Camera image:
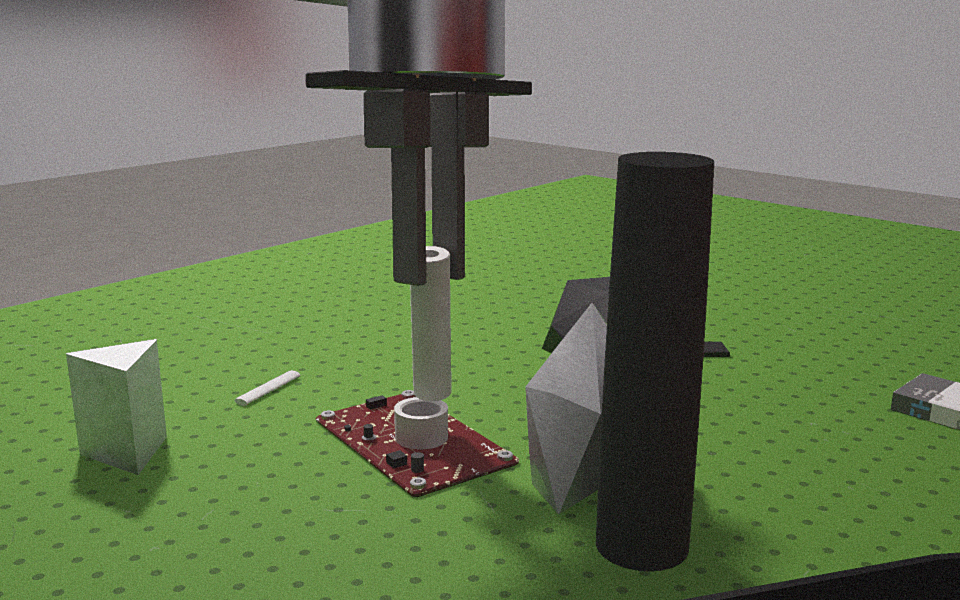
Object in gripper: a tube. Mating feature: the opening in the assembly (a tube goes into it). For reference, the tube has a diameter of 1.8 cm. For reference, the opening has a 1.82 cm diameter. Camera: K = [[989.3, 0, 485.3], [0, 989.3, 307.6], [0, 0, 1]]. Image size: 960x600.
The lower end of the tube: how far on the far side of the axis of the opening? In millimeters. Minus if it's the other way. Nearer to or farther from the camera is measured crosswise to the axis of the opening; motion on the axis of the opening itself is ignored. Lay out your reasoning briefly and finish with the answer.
Tip at [432, 391], opening at [421, 407]
Gap along the axis ≈ 4.7 mm
Pushed straight in, it lands at [432, 400]
Its miss has a component of 6.7 px farther from the camera
Scale that way ≈ 0.86 px/mm
Offset = 6.7 / 0.86 = 7.8 mm
Final answer: 7.8
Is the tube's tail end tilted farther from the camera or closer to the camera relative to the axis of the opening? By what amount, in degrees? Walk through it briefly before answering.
If it were straight, the tube would be seen about 67° from end-on
It's seen about 59° from end-on
Its tail end leans 67 - 59 = 8° closer to the camera, so its tip points farther from the camera
Final answer: 8° closer
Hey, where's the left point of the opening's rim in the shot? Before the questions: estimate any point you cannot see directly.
[401, 408]
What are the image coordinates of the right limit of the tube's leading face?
[451, 390]
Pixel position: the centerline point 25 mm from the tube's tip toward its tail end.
[431, 344]
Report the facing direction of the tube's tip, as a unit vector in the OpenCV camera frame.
[-0.01, 0.90, 0.44]
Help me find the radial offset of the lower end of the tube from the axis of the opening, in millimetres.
9.5
